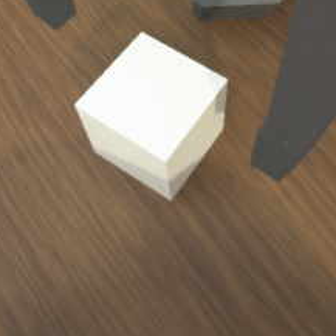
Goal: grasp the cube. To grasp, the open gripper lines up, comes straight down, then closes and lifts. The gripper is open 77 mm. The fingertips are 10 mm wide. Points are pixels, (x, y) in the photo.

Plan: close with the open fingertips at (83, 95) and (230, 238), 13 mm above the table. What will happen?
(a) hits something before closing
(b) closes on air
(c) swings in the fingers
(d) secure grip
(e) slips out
d
